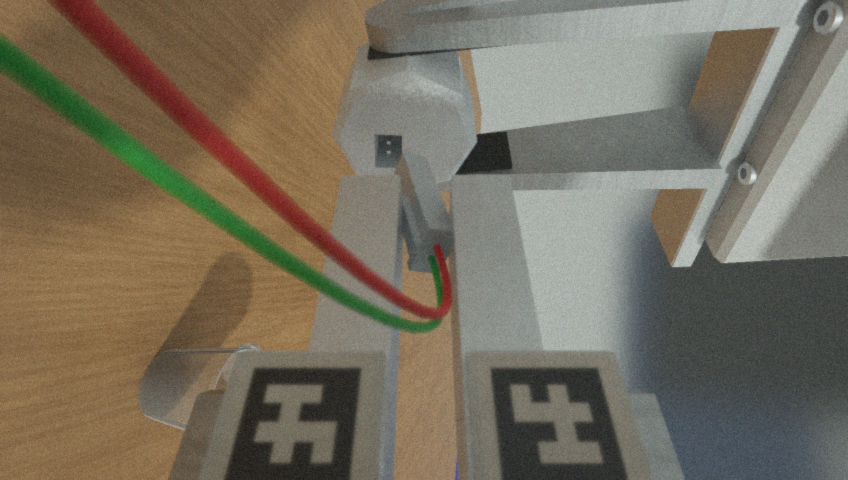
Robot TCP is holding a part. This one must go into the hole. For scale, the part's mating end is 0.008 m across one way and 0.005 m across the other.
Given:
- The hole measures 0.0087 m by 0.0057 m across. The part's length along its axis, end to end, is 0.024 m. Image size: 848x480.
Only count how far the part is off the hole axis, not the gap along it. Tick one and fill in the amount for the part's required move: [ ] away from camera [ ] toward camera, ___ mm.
Away from camera, 1.3 mm

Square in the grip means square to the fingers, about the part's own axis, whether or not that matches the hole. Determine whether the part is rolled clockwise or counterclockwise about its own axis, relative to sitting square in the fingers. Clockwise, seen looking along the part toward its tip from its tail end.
Clockwise

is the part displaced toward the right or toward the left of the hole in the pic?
toward the right

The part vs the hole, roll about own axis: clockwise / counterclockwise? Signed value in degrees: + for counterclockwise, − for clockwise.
-18.7

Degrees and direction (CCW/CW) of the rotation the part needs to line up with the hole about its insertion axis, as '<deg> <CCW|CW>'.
18.7 CCW

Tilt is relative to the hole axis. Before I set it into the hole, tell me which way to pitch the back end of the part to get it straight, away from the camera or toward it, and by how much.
Away from the camera by 6.5°

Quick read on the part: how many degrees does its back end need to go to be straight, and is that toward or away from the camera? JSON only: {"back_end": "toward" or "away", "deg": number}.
{"back_end": "away", "deg": 6.5}

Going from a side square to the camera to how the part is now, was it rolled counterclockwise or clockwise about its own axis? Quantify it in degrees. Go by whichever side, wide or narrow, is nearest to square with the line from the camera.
34.9 degrees clockwise

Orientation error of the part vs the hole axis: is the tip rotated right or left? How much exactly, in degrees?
11.7 degrees left

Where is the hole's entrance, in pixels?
[388, 151]

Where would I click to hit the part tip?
[407, 170]

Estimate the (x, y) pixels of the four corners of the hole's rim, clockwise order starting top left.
[374, 134], [402, 135], [401, 168], [375, 167]

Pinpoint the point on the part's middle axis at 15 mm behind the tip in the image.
[422, 217]

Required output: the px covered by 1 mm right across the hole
4.7

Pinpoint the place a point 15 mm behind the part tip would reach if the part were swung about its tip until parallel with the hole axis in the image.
[405, 224]

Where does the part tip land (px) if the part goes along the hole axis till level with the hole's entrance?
[408, 148]
